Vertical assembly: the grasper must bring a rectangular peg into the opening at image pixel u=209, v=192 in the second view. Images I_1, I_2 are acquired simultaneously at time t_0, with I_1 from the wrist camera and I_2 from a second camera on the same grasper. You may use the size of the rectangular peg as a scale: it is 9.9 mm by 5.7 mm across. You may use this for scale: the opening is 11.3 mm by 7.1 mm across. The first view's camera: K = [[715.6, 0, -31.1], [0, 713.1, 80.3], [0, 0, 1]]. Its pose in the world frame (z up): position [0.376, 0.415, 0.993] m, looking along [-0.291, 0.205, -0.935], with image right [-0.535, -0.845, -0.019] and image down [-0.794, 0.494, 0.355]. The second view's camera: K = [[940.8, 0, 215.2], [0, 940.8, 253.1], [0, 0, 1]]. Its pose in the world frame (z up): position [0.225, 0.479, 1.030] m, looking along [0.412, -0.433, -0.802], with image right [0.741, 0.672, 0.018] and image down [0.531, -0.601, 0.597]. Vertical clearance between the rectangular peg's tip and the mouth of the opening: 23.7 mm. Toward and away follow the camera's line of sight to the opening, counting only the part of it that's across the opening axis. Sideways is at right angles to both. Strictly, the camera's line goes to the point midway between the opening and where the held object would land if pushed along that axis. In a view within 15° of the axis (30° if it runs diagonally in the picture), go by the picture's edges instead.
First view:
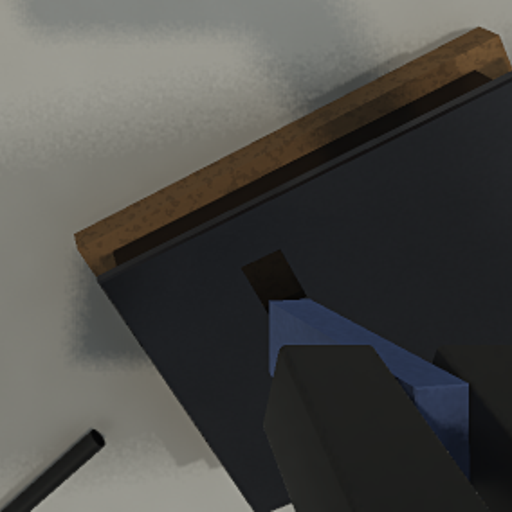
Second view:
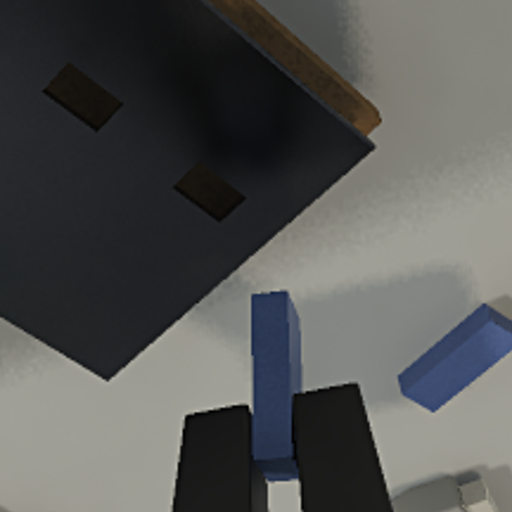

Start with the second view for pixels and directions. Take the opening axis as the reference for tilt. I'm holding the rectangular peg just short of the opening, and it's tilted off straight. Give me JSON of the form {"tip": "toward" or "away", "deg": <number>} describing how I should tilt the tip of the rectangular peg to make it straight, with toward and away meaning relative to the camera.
{"tip": "away", "deg": 21}
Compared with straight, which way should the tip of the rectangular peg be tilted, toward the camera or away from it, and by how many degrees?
Away from the camera, 21°
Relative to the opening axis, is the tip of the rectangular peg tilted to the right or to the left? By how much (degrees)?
right, 3°
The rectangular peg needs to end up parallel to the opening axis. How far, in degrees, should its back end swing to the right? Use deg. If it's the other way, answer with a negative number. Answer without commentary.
3
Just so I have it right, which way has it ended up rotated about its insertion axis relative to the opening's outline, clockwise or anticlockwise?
Clockwise
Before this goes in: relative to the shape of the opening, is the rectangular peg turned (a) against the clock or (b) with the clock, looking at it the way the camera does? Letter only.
b
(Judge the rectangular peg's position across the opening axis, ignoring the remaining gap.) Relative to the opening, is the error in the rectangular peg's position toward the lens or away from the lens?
Away from the lens
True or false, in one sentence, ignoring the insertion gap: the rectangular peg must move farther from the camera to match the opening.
False, it must not move farther from the camera.
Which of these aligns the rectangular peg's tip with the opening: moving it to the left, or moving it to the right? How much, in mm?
left, 10 mm
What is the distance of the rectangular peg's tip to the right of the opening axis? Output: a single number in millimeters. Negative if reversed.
10
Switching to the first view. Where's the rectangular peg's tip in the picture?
[289, 336]
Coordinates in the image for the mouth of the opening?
[274, 282]
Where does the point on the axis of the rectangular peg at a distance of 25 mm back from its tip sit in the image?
[429, 427]
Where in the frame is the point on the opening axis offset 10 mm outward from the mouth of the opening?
[298, 321]
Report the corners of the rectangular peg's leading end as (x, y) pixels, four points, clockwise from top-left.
[268, 300], [308, 298], [309, 371], [269, 374]
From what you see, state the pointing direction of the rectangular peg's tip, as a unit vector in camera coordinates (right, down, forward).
[-0.11, -0.01, 0.99]
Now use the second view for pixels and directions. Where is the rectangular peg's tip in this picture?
[276, 306]
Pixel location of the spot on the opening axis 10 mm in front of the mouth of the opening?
[210, 225]
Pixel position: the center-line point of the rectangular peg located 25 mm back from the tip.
[279, 458]
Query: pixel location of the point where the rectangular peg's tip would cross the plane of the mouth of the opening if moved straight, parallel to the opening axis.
[267, 221]
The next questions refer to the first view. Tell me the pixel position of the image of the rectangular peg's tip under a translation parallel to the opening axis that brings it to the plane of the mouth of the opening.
[231, 237]
